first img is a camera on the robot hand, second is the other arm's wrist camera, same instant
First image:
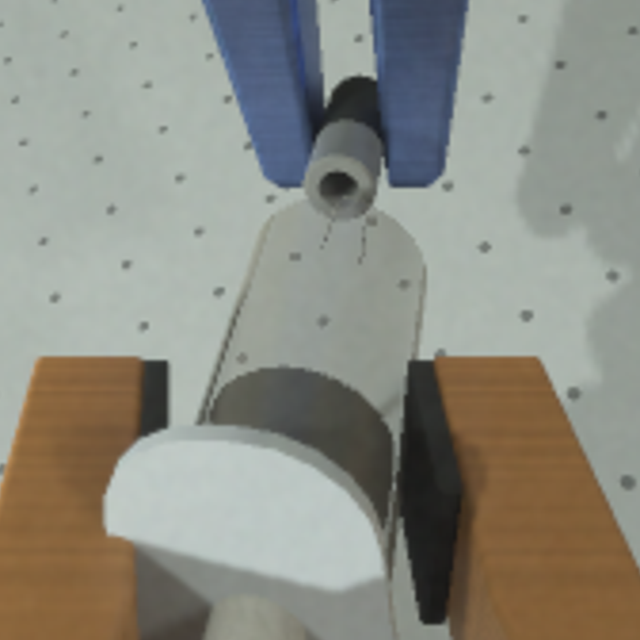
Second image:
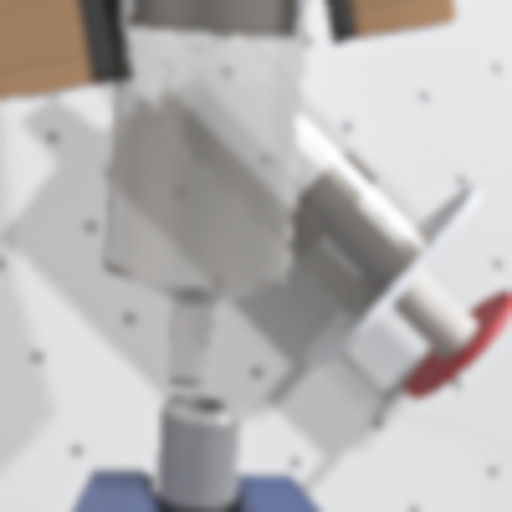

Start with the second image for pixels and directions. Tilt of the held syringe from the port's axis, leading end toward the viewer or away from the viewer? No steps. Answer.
Toward
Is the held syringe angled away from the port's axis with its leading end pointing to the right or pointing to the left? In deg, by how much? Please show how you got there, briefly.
Leading end at (186, 382)
30 mm back along its center line: (208, 92)
If it were straight, that would be at (204, 93)
The difference has a component of 4.1 px to the right
At about 10.03 px/mm, that's 4.1 / 10.03 = 0.4 mm
Its rear end leans asin(0.4 / 30) = 1° that way, so its leading end points to the left
=> Left, 1 degree
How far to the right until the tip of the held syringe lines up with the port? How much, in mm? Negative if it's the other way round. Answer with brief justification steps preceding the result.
Leading end at (186, 382), port at (202, 405)
Gap along the axis ≈ 2.0 mm
Pushed straight in, it lands at (184, 400)
Its miss has a component of 17.4 px to the left
Scale that way ≈ 9.64 px/mm
Offset = 17.4 / 9.64 = 1.8 mm
=> 1.8
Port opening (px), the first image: (339, 189)
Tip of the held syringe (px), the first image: (352, 207)
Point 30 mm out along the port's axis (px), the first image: (298, 344)
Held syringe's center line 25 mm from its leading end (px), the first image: (319, 356)
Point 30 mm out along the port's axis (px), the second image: (221, 115)
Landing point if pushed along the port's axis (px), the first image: (354, 199)
